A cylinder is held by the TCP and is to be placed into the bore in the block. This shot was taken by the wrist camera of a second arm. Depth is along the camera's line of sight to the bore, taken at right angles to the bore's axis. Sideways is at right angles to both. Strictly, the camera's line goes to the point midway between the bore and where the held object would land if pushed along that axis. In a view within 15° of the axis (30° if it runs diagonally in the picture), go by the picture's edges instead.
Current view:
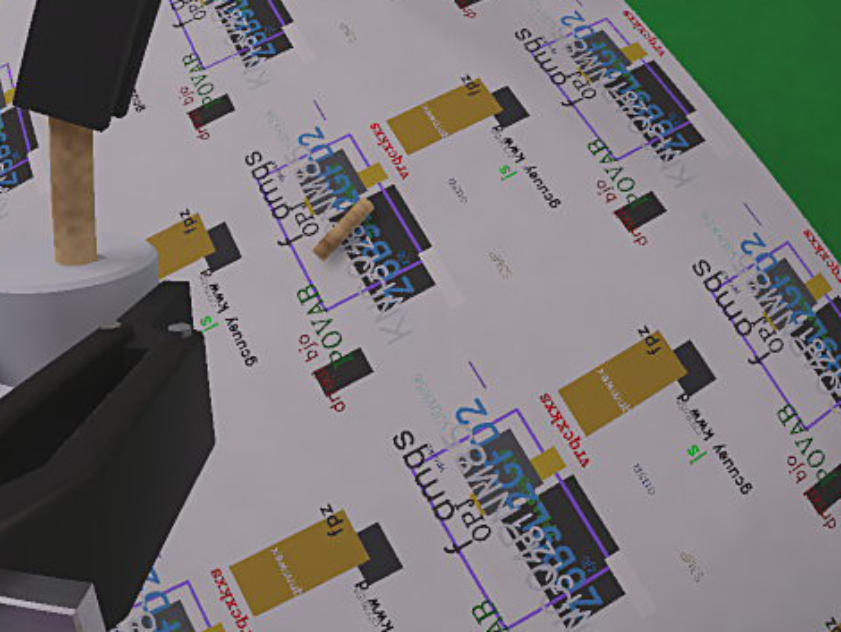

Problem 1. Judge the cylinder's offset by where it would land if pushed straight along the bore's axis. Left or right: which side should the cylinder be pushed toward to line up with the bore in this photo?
right
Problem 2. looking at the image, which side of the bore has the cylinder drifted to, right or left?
left
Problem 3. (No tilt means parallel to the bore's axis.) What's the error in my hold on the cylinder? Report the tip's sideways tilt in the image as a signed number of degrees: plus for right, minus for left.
-3.2°
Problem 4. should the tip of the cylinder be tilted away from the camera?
no
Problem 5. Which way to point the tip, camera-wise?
Toward the camera.
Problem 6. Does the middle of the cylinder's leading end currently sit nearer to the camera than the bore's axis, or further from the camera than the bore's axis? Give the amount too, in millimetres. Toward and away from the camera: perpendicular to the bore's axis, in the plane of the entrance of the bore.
Nearer, 3 mm
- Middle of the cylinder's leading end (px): [76, 258]
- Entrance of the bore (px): [82, 256]
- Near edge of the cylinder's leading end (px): [76, 265]
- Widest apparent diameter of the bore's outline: 46 px
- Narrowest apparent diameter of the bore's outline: 12 px
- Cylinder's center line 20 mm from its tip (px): [72, 178]
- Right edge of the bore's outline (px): [105, 253]
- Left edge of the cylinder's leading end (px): [55, 260]
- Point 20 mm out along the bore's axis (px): [74, 177]
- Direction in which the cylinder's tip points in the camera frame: [-0.09, 0.95, 0.30]
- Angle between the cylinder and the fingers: 15.4°
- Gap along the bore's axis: 1 mm
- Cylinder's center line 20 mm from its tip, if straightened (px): [67, 177]
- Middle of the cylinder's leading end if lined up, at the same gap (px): [82, 254]
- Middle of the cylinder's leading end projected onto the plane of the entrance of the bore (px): [76, 261]
